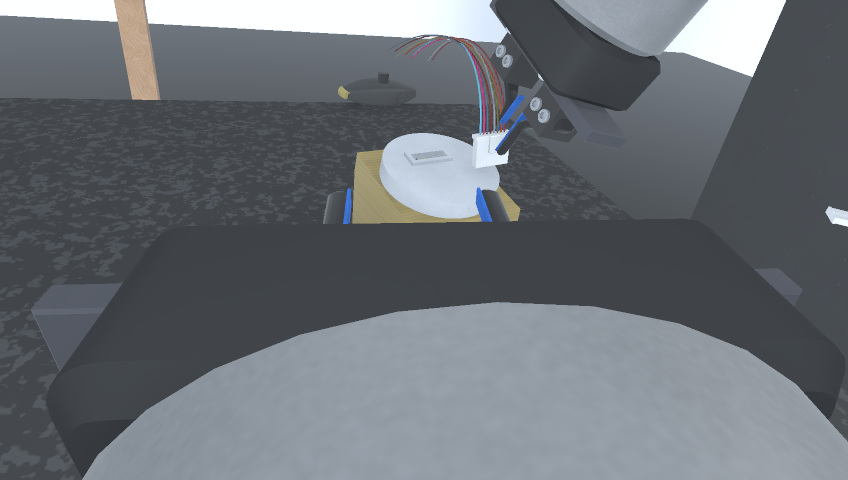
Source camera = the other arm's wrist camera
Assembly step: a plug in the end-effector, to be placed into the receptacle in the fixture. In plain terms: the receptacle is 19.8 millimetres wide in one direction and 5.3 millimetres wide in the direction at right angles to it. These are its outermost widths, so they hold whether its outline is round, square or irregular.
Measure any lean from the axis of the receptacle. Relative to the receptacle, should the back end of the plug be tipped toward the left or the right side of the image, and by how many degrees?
Toward the right side, 12.8 degrees
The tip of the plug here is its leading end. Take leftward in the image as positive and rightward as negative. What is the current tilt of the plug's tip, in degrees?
-12.8°
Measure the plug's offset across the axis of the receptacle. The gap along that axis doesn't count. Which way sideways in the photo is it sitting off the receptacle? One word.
right
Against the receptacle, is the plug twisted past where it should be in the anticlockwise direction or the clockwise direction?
clockwise
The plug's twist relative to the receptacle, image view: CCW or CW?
CW
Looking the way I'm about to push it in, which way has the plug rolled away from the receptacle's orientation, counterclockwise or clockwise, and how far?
Clockwise, 7.0°.
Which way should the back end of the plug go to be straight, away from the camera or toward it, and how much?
Toward the camera, 7.3 degrees.
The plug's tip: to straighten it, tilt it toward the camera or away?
Away, by 7.3°.
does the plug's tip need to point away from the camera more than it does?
yes
